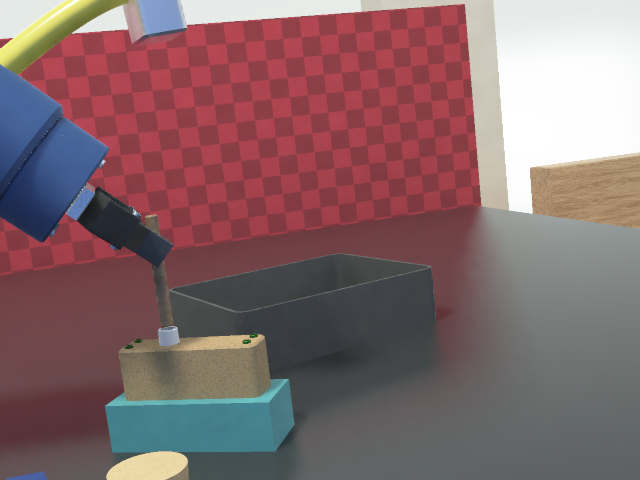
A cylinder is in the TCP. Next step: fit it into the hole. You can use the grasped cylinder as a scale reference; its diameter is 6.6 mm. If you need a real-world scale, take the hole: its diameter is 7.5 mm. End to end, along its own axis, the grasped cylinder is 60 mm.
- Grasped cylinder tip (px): (167, 325)
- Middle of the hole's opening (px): (167, 328)
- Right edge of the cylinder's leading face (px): (172, 324)
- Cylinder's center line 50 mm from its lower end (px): (153, 233)
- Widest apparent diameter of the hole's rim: 14 px
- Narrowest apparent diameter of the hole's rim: 3 px
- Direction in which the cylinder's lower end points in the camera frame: [0.11, 0.98, 0.15]
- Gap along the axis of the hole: 0.2 cm
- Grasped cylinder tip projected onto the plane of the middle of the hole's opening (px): (167, 328)
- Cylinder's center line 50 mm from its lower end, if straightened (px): (153, 233)
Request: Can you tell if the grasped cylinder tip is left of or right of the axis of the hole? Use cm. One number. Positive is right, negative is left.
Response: 0.0
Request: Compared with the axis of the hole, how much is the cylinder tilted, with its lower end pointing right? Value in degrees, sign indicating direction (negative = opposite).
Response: 0
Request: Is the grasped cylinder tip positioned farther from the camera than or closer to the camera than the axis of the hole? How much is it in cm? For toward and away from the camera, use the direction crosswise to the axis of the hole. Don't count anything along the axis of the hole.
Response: Can't tell exactly from this view: somewhere between 0.8 cm closer and 0.2 cm farther. A closer look or another angle would help.
